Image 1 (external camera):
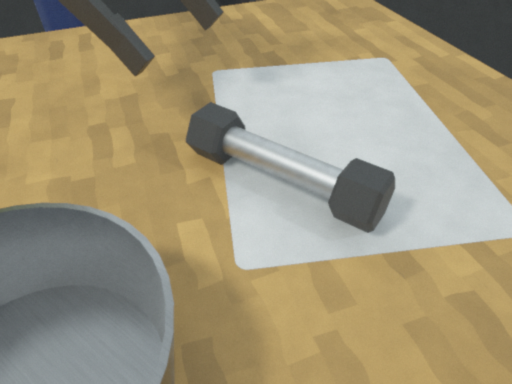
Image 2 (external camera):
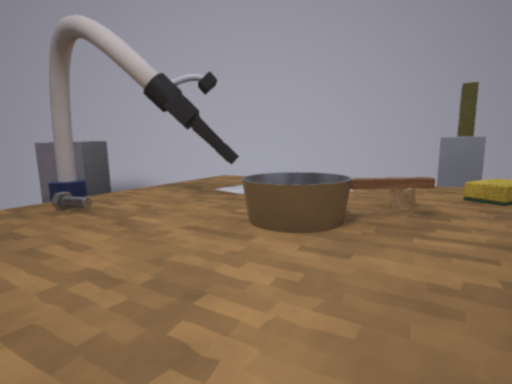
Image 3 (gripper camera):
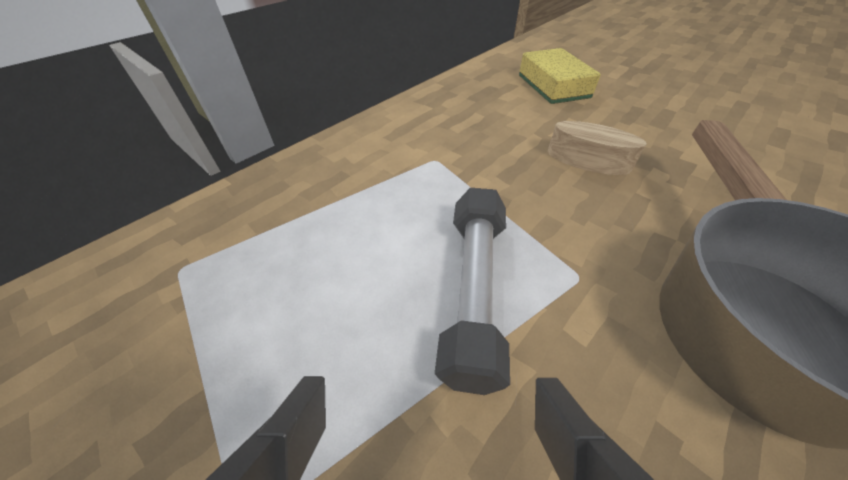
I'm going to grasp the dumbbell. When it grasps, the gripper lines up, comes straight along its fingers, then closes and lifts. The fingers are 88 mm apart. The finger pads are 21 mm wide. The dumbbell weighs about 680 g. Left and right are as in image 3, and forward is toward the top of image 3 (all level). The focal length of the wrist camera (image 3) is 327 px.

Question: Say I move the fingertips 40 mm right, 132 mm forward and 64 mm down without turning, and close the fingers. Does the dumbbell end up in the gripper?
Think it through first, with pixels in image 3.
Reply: Open fingertips: [423, 254] and [529, 254]
Their height above the table: 16 mm
Way in: clear.
The fingers overlap it by 33 mm from their tips.
Width at the pads: 27 mm
Once gripped, the pads press on it about 10° from head-on.
Weight: about 680 g
Center of mass: [477, 274]
The pads can hold that.
Answer: Yes.
